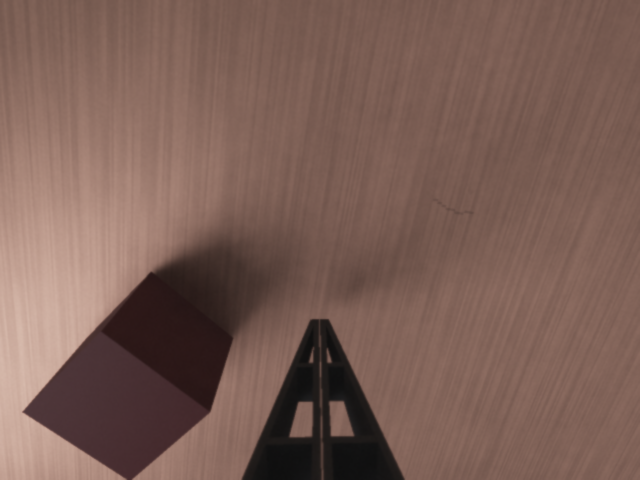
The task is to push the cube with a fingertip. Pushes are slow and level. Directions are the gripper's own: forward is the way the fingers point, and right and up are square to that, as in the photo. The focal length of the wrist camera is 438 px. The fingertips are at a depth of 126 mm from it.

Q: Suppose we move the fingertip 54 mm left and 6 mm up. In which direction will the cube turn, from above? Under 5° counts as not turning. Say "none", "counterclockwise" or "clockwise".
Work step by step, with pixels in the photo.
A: The push goes from (319, 327) to (130, 312).
In the photo, it goes mostly left.
The center of mass is at (141, 370). Projected to the push's height, it's at (149, 355).
The push's line passes above the center of mass.
Pushing left, above the center of mass, turns it counterclockwise.
Answer: counterclockwise
